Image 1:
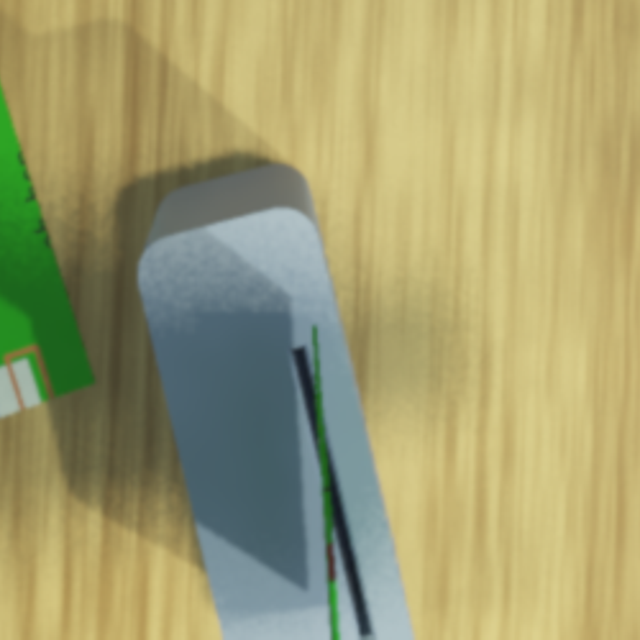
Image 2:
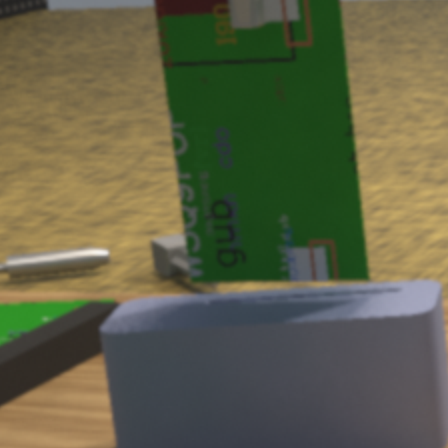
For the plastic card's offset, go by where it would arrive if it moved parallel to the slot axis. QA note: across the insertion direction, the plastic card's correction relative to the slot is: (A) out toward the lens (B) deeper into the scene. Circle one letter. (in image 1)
B
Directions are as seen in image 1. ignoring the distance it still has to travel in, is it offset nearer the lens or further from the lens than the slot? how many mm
nearer the lens, 6.4 mm
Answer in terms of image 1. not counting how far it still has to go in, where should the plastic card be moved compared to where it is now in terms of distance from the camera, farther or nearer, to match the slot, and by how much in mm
farther, 6.4 mm
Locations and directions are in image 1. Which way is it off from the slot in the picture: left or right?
Left
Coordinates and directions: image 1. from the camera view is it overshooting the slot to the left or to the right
to the left
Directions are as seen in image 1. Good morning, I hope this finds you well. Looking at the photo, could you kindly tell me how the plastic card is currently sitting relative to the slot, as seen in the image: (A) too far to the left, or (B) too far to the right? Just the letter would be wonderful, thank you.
A
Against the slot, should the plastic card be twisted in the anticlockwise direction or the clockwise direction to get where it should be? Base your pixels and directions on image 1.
anticlockwise
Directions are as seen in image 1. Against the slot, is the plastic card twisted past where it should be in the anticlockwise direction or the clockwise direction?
clockwise
